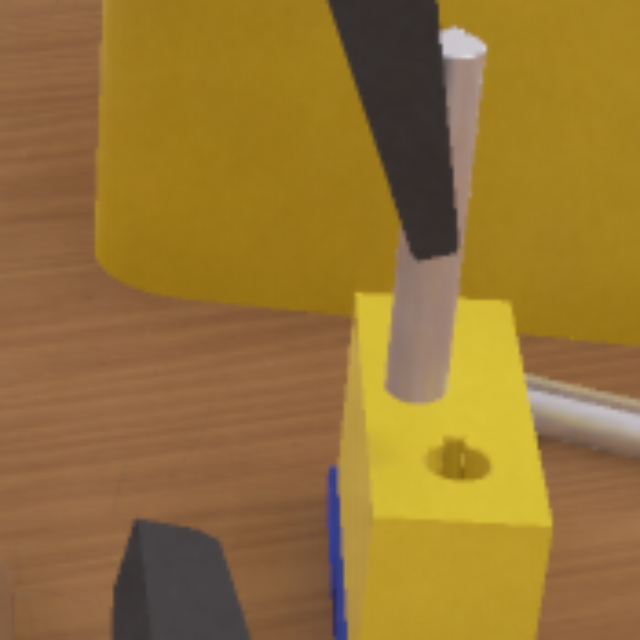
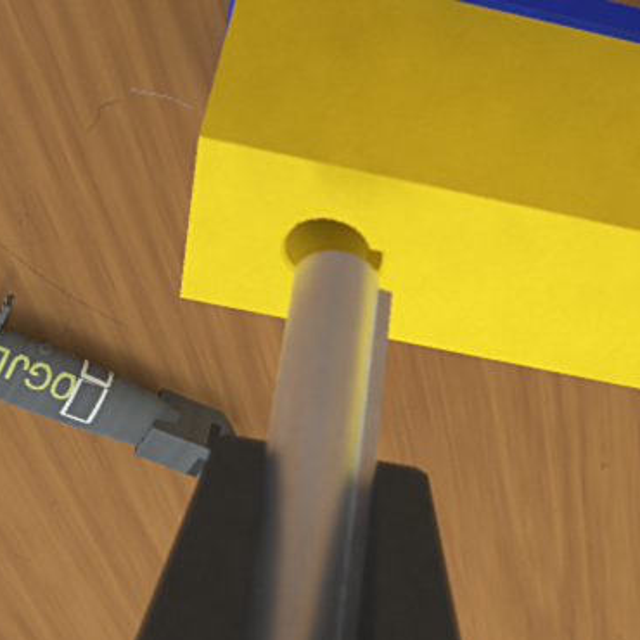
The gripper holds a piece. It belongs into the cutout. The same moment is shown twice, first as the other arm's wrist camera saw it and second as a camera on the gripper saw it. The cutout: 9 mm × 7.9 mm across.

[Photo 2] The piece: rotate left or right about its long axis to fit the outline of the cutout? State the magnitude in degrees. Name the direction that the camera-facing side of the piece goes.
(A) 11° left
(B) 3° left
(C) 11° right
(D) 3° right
A
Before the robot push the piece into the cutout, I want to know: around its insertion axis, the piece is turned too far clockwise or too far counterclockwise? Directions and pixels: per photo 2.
Too far clockwise
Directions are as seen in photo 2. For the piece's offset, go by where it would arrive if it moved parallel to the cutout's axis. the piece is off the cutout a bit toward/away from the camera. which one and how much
toward, 6 mm
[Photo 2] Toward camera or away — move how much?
6 mm away from the camera.
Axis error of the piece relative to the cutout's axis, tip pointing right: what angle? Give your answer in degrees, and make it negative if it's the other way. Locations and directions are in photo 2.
-1
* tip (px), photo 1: x=415, y=390
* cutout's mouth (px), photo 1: x=457, y=460
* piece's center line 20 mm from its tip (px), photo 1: x=431, y=234
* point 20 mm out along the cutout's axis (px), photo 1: x=477, y=311
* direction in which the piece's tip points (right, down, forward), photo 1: [-0.03, 0.86, 0.51]
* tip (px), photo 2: x=336, y=279
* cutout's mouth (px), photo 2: x=326, y=252
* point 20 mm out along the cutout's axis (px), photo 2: x=298, y=421
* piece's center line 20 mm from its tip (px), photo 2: x=311, y=465
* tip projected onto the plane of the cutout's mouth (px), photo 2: x=347, y=209
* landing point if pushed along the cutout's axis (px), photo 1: x=407, y=453
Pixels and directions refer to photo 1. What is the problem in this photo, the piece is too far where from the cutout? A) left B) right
A
